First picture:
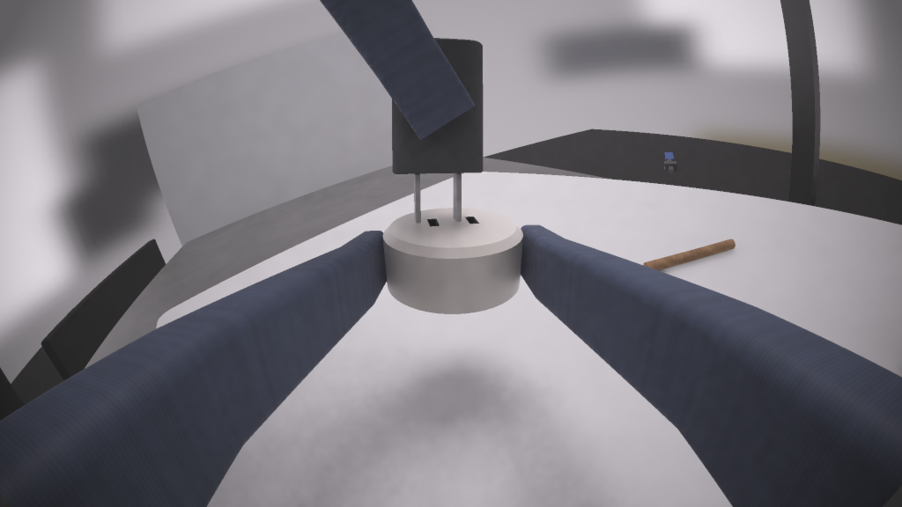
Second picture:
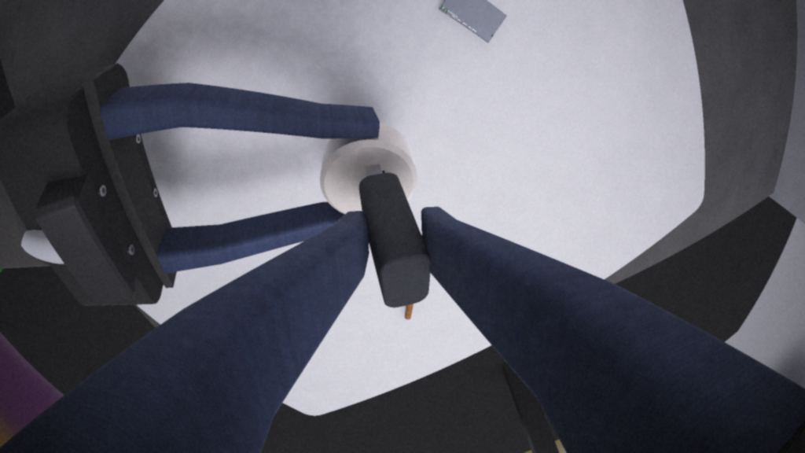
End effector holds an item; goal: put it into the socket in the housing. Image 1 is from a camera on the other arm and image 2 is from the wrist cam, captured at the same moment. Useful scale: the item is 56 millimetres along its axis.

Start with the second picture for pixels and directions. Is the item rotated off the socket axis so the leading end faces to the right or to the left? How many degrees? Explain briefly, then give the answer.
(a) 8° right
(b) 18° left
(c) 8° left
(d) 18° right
Leading end at [373, 177]
50 mm back along its center line: [401, 268]
If it were straight, that would be at [381, 269]
The difference has a component of 20.6 px to the right
At about 3.07 px/mm, that's 20.6 / 3.07 = 6.7 mm
Its tail end leans asin(6.7 / 50) = 8° that way, so its leading end points to the left
Final answer: c

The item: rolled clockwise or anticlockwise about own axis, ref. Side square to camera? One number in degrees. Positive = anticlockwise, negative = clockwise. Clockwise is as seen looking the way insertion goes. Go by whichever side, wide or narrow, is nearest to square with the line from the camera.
-9

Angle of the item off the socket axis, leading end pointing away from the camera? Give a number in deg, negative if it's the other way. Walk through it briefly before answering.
Leading end at [373, 177]
50 mm back along its center line: [401, 268]
If it were straight, that would be at [381, 269]
The difference has a component of 2.5 px further from the camera
At about 1.87 px/mm, that's 2.5 / 1.87 = 1.3 mm
Its tail end leans asin(1.3 / 50) = 1° that way, so its leading end points nearer to the camera
Final answer: -1

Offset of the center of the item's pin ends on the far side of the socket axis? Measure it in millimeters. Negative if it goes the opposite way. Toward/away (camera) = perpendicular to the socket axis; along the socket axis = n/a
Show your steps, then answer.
The second picture: leading end at [373, 177], socket at [376, 185]
The first picture: leading end at [437, 221], socket at [452, 221]
Let g be the gap along the axis, d the offset away from the second picture's camera, and s the offset to the right in the second picture
s ≈ -1.2 mm
In the second picture it looks -3.6 mm out along the axis: 0.61 g + 0.79 d + 0.01 s = -3.6
In the first picture it looks 0.1 mm out along the axis: 0.95 g + 0.05 d + 0.29 s = 0.1
Solving: g = 0.7 mm, d = -5.1 mm
Final answer: -5.1

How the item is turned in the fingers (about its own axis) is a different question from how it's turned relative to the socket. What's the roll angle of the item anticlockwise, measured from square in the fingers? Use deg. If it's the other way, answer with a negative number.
0
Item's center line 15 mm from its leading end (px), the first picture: [437, 173]
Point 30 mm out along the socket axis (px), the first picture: [451, 127]
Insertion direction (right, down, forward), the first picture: [0.00, 0.93, 0.38]
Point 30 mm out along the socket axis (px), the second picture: [381, 234]
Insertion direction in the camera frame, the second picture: [-0.13, -0.70, 0.71]
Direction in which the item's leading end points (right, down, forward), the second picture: [-0.26, -0.70, 0.67]
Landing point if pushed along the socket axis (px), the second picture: [373, 176]
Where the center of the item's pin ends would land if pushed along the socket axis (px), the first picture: [437, 223]
